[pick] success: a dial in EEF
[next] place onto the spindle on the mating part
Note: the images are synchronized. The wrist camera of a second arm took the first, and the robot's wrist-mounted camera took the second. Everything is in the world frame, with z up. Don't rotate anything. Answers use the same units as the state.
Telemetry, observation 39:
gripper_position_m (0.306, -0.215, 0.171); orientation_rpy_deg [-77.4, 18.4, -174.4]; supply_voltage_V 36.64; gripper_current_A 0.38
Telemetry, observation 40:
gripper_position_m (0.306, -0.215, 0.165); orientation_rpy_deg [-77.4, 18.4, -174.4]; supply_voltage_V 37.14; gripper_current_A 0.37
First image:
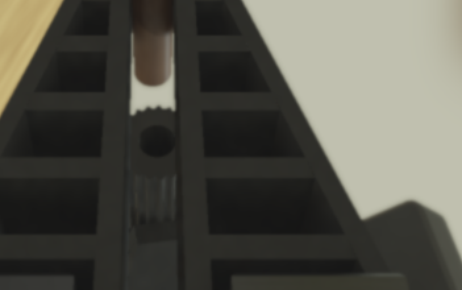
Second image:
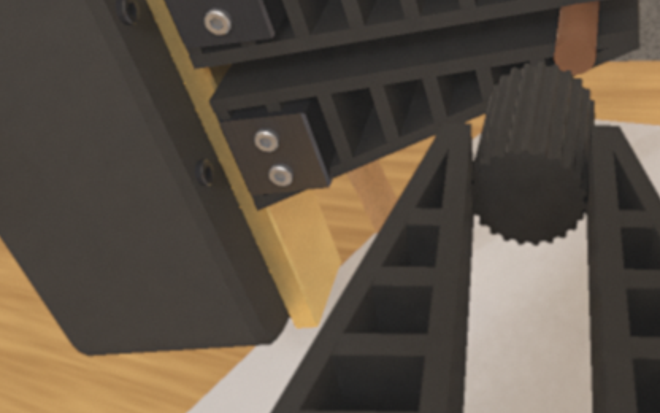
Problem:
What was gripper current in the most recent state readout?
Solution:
0.37 A
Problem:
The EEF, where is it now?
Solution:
(0.306, -0.215, 0.165)
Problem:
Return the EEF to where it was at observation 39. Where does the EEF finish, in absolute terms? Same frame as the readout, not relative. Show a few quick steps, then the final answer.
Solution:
Now at (0.306, -0.215, 0.165)
Move by (0.000, 0.000, 0.006)
x: 0.306 + 0.000 = 0.306
y: -0.215 + 0.000 = -0.215
z: 0.165 + 0.006 = 0.171
Answer: (0.306, -0.215, 0.171)
